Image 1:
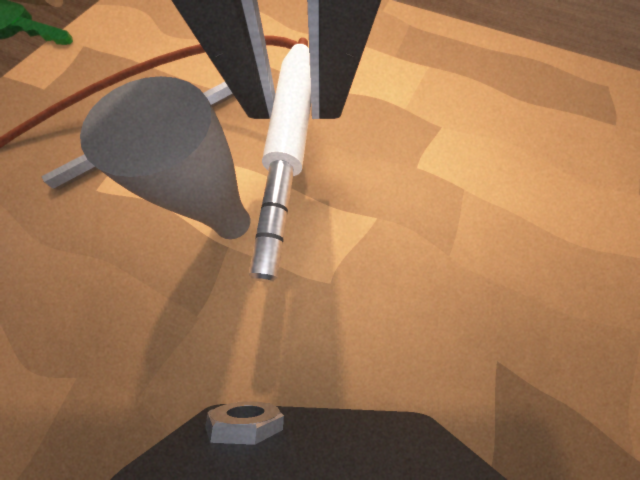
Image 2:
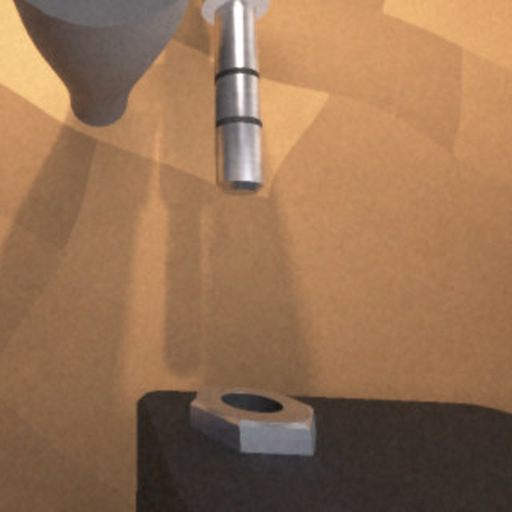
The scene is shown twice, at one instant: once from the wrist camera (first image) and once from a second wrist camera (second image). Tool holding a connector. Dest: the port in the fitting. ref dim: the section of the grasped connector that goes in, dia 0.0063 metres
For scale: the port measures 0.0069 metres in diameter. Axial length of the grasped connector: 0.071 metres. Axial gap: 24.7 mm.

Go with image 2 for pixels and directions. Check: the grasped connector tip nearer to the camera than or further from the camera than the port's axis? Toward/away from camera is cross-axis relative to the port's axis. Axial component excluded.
nearer
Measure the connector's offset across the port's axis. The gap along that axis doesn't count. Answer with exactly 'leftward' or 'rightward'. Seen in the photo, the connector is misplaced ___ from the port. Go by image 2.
rightward
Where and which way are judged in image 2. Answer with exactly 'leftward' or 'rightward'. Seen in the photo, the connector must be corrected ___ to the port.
leftward
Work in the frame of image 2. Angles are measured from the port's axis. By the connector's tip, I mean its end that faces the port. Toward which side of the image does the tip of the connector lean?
Left
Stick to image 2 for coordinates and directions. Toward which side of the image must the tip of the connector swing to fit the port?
Right
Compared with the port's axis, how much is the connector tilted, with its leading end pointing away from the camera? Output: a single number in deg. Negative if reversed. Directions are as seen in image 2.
-1
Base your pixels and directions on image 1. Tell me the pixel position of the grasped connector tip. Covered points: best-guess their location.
(262, 280)
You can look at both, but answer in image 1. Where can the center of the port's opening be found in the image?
(245, 411)
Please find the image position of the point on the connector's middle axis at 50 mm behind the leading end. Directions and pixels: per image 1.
(292, 106)
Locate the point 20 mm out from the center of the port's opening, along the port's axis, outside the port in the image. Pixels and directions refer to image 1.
(258, 302)
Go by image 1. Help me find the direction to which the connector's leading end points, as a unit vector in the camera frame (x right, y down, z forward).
[-0.09, 0.94, -0.33]
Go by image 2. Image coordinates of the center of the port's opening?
(251, 402)
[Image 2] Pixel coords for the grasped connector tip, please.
(240, 192)
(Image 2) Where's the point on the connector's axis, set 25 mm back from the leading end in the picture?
(235, 35)
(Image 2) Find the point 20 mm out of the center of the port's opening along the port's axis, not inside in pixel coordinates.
(237, 228)
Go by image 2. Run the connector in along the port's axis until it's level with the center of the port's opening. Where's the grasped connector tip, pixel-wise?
(258, 405)
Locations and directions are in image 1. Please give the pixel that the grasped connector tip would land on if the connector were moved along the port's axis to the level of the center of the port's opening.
(247, 413)
